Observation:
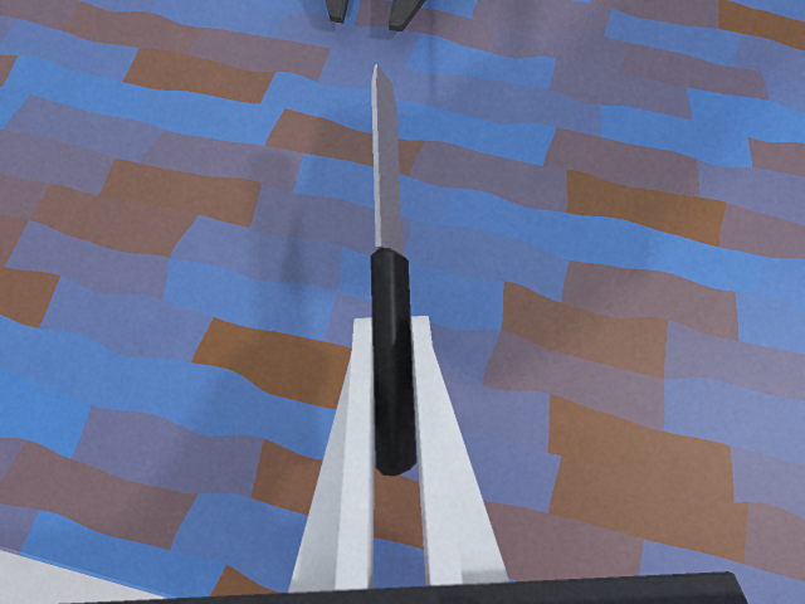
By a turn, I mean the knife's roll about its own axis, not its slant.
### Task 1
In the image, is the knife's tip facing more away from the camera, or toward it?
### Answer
Away

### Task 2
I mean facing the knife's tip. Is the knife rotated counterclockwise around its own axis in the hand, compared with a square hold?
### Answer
No

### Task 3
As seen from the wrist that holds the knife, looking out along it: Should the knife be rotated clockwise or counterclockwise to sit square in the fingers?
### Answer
Clockwise

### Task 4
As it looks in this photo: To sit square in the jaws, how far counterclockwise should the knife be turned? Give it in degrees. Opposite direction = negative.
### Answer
-28
